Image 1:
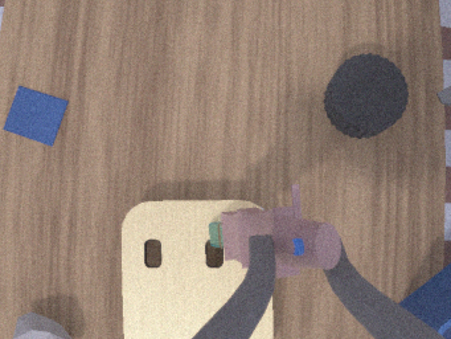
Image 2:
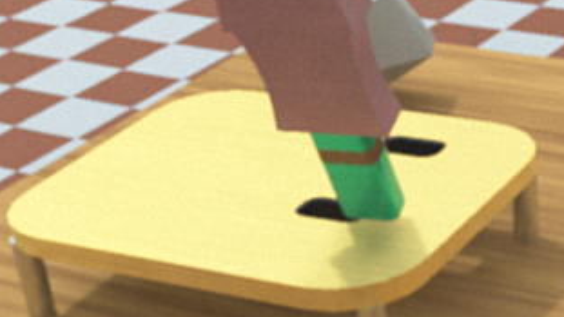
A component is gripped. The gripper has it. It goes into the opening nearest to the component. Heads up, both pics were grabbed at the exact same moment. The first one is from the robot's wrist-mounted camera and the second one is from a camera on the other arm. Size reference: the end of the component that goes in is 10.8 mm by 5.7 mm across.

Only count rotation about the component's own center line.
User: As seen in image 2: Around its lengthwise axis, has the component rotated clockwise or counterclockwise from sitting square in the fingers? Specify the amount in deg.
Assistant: 5° counterclockwise
